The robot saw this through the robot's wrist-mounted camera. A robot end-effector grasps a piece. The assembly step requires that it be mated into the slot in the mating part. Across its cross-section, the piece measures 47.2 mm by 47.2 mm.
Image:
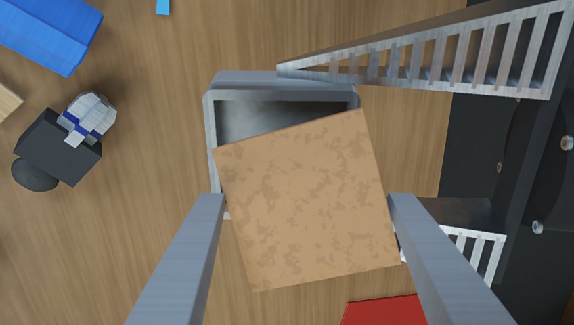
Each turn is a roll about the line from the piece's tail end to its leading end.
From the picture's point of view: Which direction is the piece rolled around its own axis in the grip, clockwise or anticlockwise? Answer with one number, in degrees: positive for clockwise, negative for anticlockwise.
-15
